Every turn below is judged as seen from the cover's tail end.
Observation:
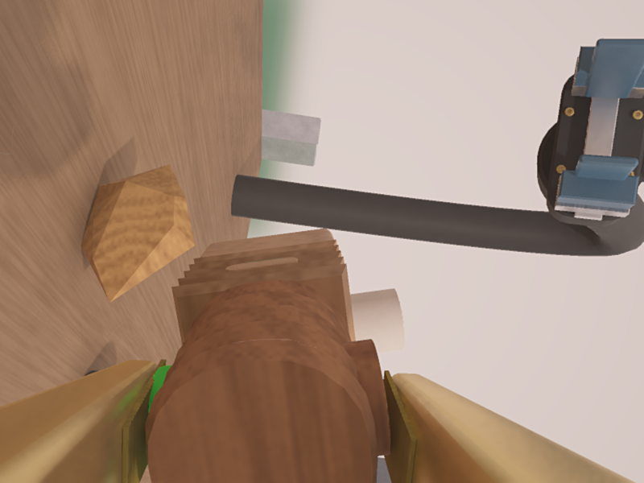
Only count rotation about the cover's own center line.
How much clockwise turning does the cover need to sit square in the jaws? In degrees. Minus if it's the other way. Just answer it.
+11.5
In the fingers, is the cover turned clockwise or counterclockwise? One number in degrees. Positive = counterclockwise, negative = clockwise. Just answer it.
+11.5
